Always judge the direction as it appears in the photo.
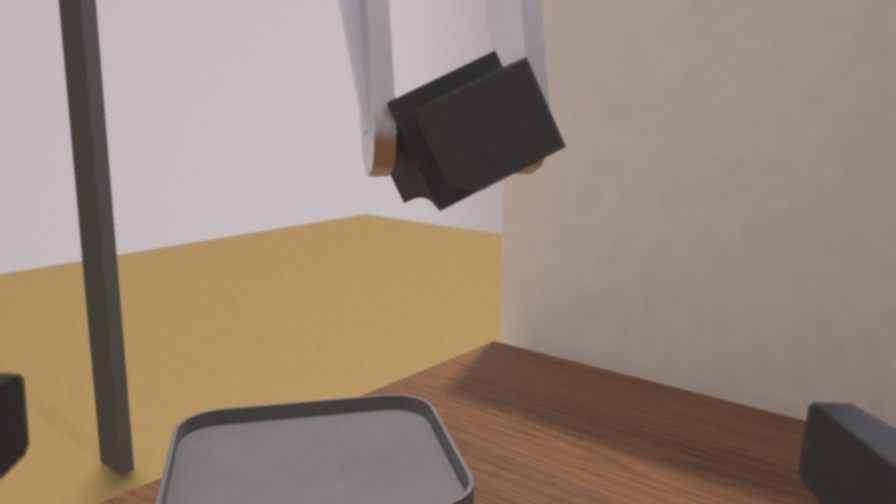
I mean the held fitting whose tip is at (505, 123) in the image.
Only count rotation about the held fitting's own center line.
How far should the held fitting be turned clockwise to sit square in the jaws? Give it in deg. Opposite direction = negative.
25.2
